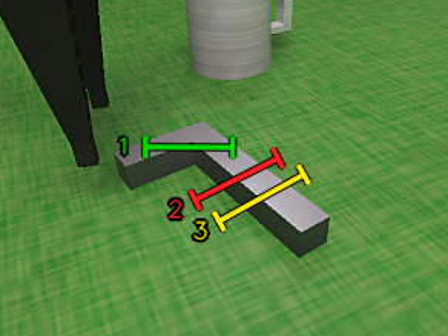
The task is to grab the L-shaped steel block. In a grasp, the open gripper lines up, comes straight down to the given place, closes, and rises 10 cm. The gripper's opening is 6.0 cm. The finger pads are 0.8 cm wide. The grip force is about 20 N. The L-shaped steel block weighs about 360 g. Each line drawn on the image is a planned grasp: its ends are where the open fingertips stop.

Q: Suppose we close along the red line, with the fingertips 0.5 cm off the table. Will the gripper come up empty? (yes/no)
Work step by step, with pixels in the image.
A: Open fingertips: (195, 200) and (278, 158)
Way in: clear.
The fingers overlap it by 1.1 cm from their tips.
Width at the pads: 1.7 cm
Once gripped, the pads press on it head-on.
Weight: about 360 g
Center of mass: (218, 173), 1.1 cm horizontally from the middle of where it's gripped
The pads can hold that.
Answer: no
